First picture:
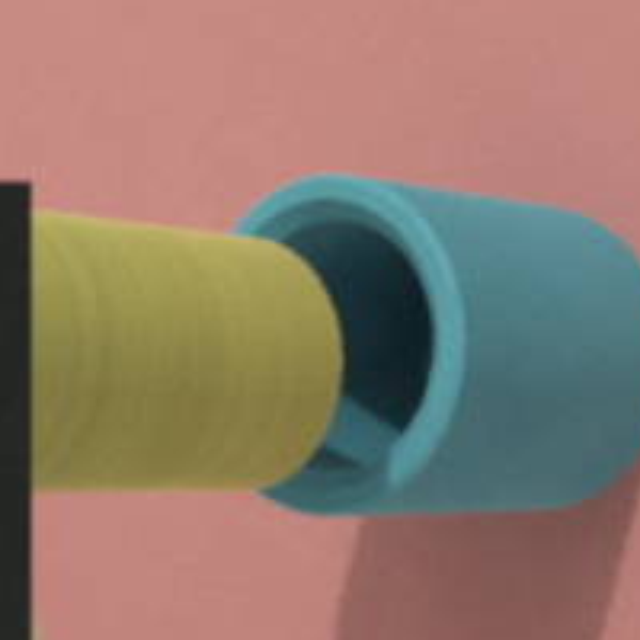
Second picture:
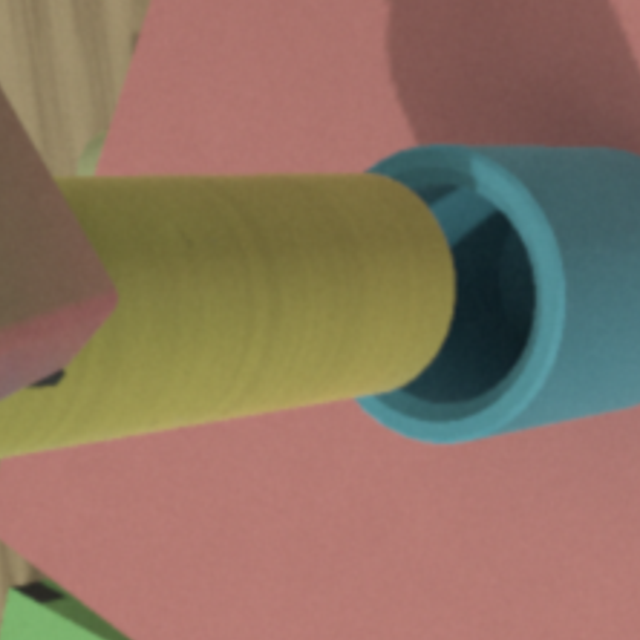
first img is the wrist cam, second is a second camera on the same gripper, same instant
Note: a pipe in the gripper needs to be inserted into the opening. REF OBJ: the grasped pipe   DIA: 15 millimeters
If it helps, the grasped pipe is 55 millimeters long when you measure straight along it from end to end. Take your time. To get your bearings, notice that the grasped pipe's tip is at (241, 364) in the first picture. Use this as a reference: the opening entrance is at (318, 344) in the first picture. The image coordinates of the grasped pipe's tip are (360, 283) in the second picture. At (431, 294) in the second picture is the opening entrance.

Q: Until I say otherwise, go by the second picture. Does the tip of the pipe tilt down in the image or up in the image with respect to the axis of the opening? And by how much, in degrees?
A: 0°

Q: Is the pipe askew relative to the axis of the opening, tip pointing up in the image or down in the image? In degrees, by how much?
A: 0°

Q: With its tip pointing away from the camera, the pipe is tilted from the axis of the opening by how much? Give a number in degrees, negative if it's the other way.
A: 0

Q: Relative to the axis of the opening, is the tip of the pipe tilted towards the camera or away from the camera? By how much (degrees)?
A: 0°
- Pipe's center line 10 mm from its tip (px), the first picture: (125, 357)
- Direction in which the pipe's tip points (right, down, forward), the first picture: [0.66, 0.09, 0.75]
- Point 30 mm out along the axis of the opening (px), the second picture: (147, 321)
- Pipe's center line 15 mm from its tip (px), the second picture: (220, 296)
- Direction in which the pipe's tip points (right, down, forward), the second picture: [0.56, -0.04, 0.83]
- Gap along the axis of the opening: 7 mm
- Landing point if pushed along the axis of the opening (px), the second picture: (420, 278)
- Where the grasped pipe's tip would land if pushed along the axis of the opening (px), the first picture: (317, 367)
